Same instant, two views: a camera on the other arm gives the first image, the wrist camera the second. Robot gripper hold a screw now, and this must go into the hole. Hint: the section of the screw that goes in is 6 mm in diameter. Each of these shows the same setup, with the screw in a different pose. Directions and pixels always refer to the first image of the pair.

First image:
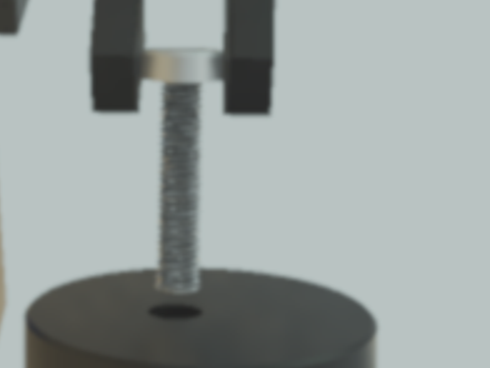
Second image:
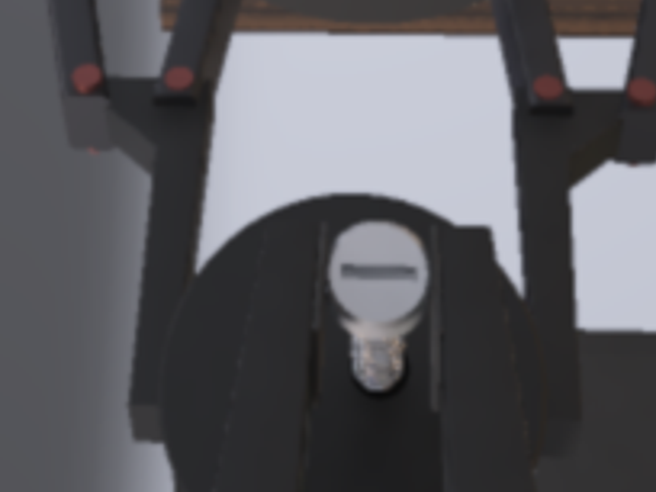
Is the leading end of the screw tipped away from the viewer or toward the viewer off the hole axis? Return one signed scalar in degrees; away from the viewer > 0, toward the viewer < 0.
0
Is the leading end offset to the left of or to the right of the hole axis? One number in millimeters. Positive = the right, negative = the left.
0.3
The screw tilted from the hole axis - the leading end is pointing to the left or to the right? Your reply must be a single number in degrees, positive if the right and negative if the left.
0
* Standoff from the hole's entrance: 3.1 mm

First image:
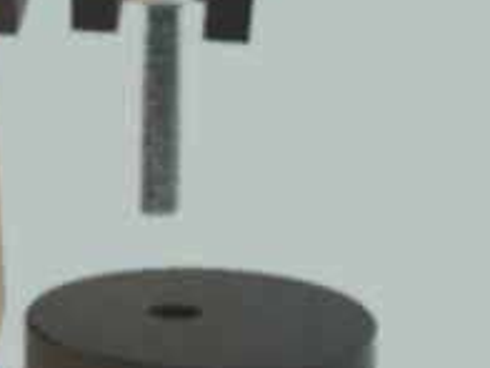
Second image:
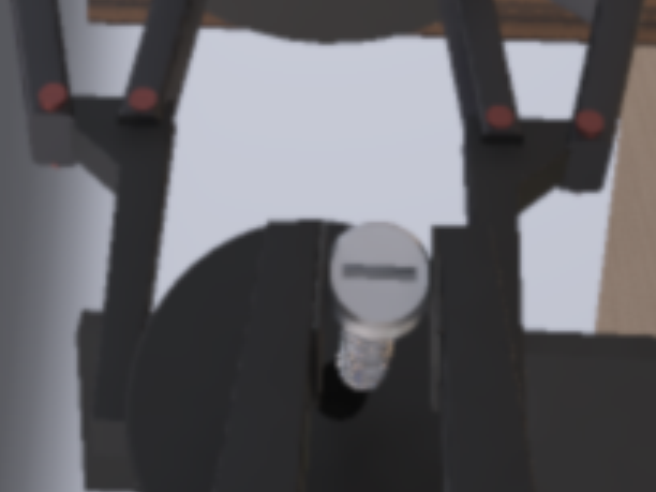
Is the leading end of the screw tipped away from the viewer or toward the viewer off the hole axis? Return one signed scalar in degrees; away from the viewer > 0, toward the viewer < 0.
0
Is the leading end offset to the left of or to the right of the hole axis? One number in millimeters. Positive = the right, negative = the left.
-2.4
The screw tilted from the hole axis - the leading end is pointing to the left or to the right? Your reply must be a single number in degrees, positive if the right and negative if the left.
0
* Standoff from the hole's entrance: 13.4 mm

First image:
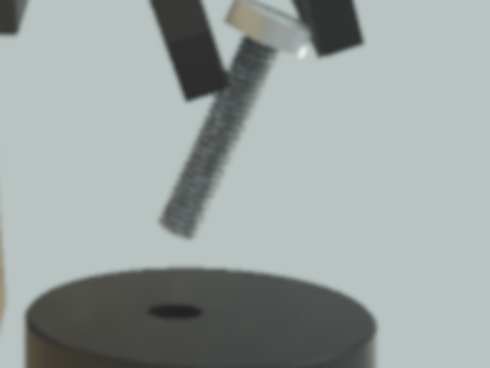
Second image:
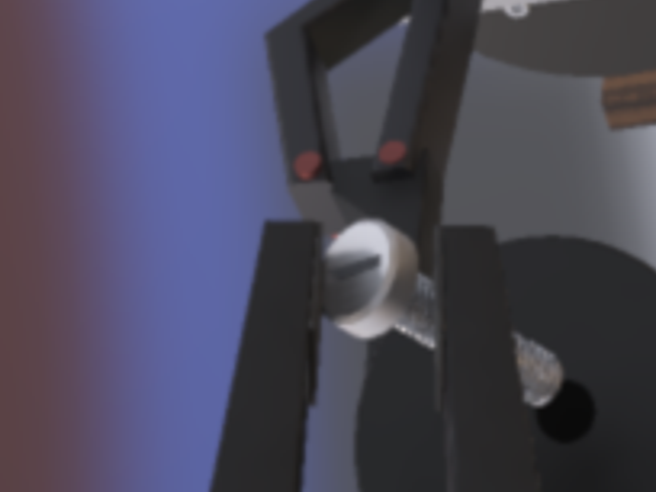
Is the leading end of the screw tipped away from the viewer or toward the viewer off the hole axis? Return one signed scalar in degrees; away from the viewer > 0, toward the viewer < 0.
5
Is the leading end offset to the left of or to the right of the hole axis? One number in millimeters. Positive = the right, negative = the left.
0.0
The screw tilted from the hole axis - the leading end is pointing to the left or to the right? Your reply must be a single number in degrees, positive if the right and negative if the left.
-23
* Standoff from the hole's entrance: 11.2 mm

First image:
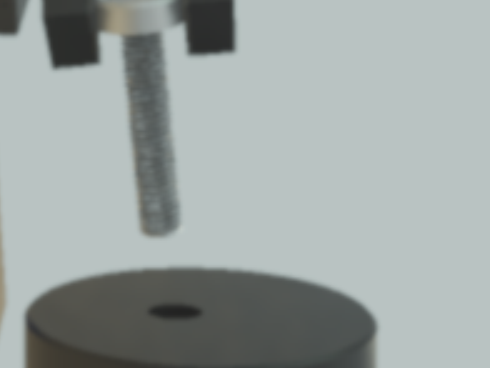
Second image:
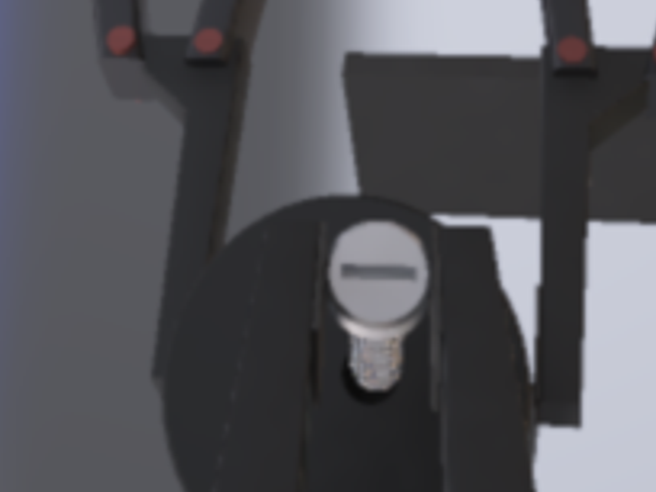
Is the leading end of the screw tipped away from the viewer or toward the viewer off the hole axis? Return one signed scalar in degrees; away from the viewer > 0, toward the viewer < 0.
10
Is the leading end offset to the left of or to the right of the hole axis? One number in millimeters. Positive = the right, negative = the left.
-2.1
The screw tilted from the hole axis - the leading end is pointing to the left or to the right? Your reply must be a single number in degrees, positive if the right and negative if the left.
6
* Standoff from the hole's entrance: 11.1 mm

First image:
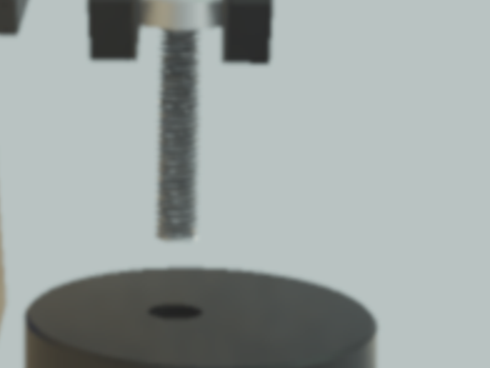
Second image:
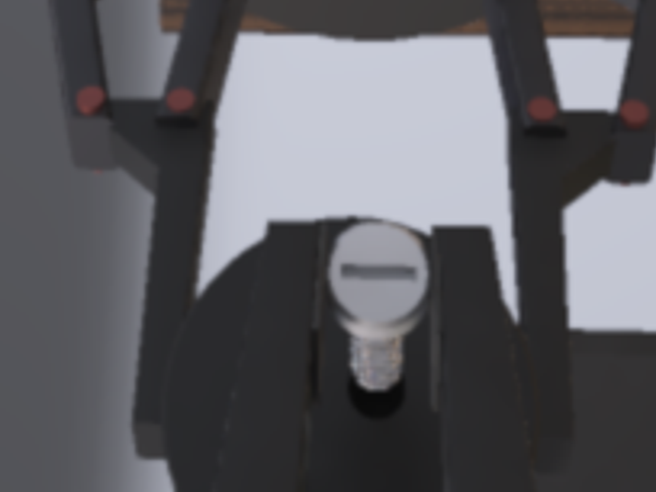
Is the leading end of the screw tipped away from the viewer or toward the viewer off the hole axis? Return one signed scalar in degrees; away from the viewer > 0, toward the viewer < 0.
0
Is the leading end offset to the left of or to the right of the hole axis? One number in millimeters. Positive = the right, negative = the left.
0.0
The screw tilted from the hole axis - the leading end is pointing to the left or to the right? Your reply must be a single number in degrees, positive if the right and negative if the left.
0
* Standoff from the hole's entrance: 10.2 mm

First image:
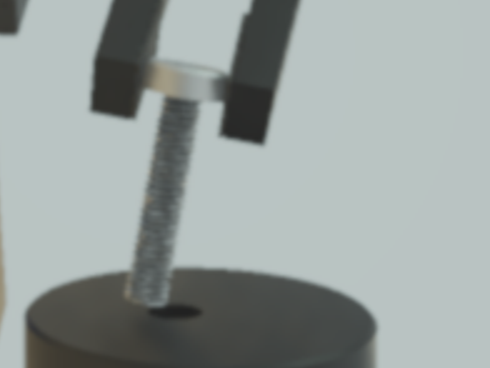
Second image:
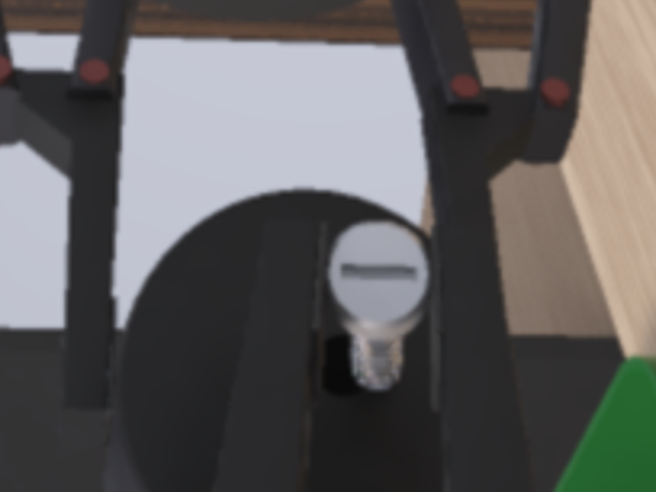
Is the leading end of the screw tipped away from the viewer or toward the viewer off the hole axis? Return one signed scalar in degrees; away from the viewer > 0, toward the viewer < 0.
0
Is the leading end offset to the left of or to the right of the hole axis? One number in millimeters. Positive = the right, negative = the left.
-4.1
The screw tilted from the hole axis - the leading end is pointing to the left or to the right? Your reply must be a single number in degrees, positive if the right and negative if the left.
-9
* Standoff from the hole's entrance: 1.5 mm
